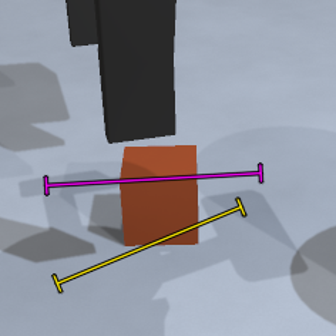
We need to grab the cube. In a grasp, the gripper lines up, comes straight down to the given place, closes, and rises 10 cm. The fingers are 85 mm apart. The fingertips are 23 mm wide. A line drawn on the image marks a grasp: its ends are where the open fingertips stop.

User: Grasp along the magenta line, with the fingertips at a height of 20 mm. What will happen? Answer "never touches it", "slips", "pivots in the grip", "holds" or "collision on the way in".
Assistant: holds
